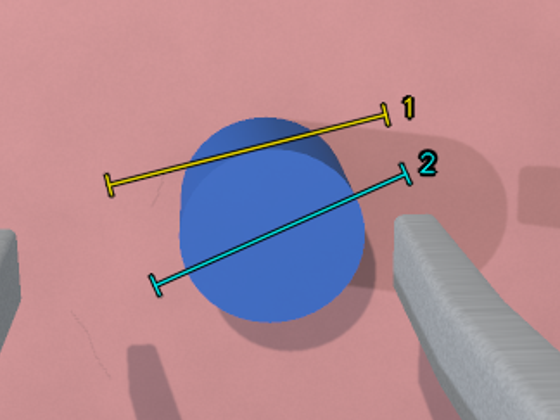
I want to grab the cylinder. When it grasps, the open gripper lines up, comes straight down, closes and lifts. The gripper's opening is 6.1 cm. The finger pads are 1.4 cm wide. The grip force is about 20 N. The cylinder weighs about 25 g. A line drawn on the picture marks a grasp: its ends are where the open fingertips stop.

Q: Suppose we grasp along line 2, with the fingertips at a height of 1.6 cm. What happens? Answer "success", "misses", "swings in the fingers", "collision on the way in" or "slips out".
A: success
